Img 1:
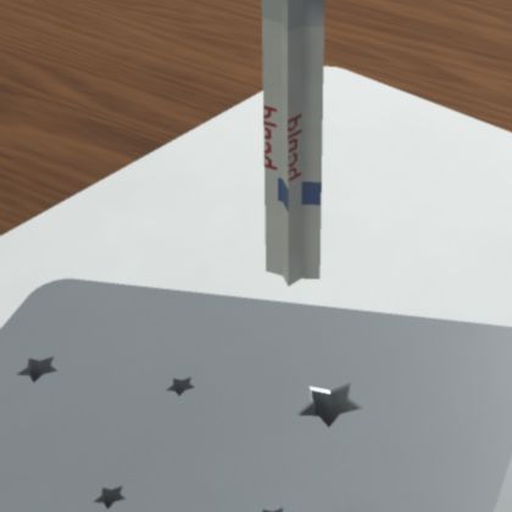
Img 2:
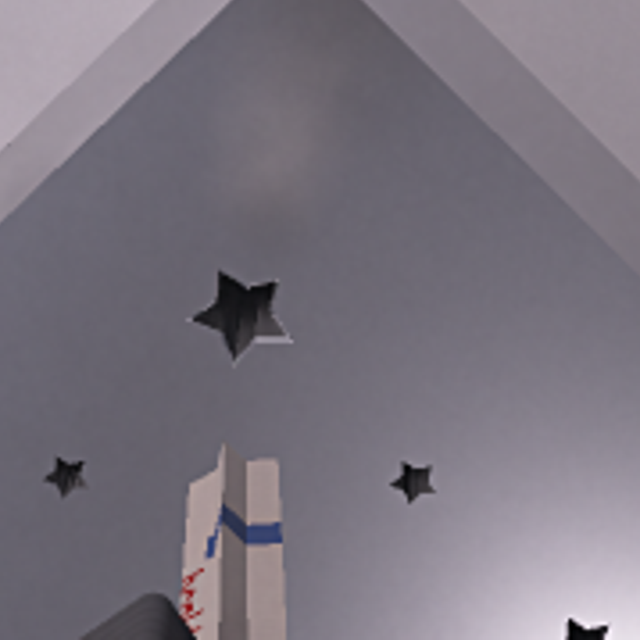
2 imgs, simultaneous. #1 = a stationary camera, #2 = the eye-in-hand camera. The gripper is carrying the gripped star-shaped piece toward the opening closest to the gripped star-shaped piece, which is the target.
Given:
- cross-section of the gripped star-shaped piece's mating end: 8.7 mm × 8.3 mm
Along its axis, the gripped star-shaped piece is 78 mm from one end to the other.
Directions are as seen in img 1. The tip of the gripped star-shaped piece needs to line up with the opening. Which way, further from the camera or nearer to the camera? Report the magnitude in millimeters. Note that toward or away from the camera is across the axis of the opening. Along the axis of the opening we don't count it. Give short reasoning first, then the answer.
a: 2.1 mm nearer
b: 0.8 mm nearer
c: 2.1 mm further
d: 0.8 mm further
Img 1: tip at (295, 270), opening at (329, 404)
Img 2: tip at (237, 486), opening at (241, 315)
Let g be the gap along the axis, d the offset away from img 1's camera, and s the offset to the right in img 1
s ≈ -1.2 mm
In img 1 it looks 22.2 mm out along the axis: 0.74 g + 0.67 d = 22.2
In img 2 it looks 1.9 mm across the axis (right is positive): -0.98 d + 0.17 s = 1.9
Solving: g = 31.9 mm, d = -2.1 mm
Answer: c

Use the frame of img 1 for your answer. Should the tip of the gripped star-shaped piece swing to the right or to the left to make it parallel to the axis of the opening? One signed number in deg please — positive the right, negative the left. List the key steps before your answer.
Tip at (295, 270)
30 mm back along its center line: (295, 105)
If it were straight, that would be at (261, 106)
The difference has a component of 33.3 px to the right
At about 6.98 px/mm, that's 33.3 / 6.98 = 4.8 mm
Its rear end leans asin(4.8 / 30) = 9° that way, so its tip points to the left
Answer: 9

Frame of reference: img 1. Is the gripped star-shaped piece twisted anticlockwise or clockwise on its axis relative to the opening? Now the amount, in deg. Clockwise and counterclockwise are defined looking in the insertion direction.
10° clockwise

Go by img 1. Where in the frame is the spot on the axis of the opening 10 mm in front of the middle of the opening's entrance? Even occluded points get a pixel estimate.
(321, 362)

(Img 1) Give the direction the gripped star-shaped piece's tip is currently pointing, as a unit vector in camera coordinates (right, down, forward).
[-0.14, 0.78, 0.61]

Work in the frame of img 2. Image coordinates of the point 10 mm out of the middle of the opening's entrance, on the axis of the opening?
(235, 357)

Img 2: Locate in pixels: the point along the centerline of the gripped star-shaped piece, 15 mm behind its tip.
(237, 556)

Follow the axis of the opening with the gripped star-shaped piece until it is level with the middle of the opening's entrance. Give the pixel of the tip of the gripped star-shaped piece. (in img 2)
(256, 330)

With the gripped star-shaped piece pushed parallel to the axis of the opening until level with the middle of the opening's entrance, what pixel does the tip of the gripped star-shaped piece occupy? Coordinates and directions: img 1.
(324, 413)

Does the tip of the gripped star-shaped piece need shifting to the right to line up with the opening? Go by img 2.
No
